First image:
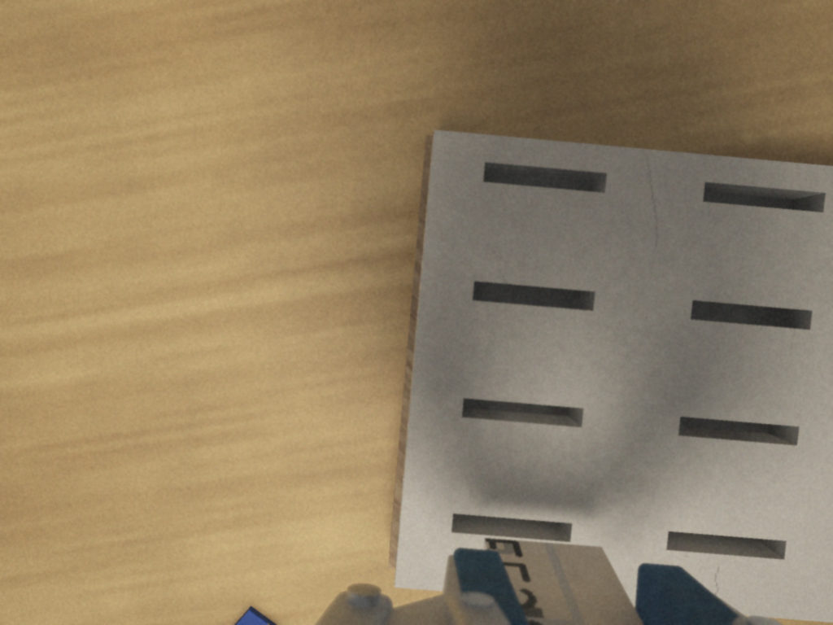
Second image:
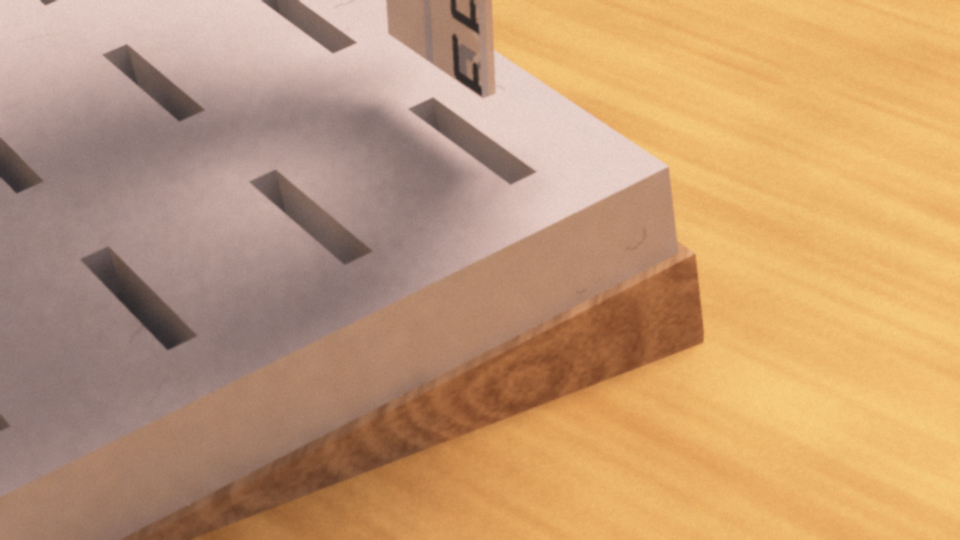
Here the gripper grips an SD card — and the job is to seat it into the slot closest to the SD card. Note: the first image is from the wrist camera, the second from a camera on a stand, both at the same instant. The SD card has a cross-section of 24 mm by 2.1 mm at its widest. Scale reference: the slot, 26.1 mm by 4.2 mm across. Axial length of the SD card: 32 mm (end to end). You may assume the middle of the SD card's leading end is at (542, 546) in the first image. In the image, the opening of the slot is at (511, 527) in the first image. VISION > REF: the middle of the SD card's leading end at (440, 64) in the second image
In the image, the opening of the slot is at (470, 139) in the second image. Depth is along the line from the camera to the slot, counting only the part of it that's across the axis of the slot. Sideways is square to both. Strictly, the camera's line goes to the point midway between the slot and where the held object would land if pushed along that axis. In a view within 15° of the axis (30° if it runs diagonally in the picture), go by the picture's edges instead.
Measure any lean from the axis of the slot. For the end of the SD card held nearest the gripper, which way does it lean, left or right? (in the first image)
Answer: left
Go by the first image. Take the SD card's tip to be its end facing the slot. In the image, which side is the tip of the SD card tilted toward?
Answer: Right
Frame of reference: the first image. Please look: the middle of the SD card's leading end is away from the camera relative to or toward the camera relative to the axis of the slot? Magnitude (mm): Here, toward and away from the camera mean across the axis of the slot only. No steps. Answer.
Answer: away, 2.4 mm
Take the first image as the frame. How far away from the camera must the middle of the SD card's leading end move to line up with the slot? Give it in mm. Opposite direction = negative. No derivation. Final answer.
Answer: -2.4
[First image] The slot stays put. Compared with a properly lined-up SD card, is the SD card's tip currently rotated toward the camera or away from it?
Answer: The tip is rotated 7° toward the camera.
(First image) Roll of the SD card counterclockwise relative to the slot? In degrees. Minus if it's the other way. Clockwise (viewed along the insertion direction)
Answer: 0
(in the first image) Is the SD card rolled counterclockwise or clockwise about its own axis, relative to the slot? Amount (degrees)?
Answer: 0 degrees
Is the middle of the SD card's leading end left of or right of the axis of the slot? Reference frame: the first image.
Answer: right
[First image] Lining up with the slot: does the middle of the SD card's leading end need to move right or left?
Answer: left
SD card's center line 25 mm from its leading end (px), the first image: (569, 620)
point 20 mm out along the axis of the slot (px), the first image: (527, 564)
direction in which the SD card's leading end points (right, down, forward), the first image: [-0.01, -0.17, 0.98]
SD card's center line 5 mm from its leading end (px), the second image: (438, 30)
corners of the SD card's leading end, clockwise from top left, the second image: (388, 35), (401, 31), (495, 95), (482, 99)
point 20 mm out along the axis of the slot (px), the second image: (448, 10)
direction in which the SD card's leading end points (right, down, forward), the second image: [0.04, 0.85, 0.52]
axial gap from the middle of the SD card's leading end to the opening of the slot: 9.8 mm
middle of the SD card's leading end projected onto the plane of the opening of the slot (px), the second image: (451, 125)
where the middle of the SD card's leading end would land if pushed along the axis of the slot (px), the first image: (533, 529)
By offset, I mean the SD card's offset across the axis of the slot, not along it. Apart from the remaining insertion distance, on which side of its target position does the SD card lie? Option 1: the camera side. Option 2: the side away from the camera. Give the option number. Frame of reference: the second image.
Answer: 2
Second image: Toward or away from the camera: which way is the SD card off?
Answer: Away from the camera
